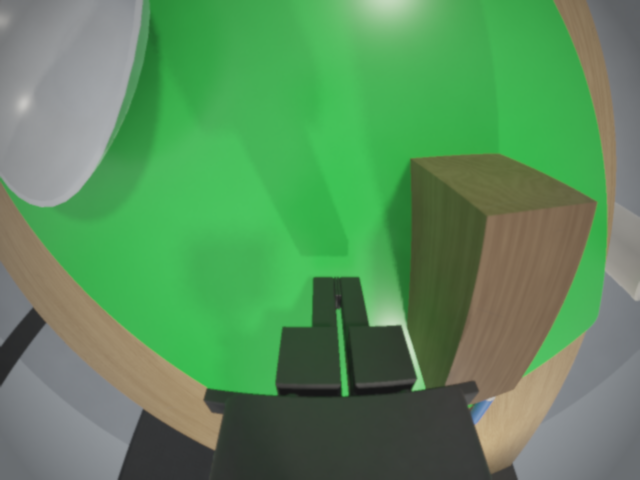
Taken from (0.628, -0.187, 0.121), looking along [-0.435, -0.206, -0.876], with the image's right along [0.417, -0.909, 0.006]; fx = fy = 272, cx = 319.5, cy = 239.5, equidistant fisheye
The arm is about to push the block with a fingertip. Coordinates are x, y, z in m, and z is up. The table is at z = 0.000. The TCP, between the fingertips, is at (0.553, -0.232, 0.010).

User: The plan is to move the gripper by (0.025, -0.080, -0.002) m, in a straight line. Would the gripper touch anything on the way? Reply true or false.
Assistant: true

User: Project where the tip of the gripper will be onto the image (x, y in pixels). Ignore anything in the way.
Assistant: (469, 290)

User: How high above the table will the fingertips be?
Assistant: 0.008 m

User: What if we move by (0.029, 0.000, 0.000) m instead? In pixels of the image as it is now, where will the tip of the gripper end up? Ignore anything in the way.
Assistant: (364, 238)

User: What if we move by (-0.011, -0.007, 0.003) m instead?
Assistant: (339, 305)
